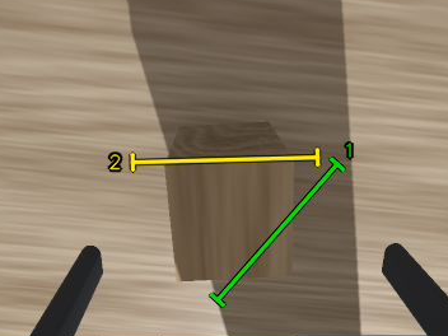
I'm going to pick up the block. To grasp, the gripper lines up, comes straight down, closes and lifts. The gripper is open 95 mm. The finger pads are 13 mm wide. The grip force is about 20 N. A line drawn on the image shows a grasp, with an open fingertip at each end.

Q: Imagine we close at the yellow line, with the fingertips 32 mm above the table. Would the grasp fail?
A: No
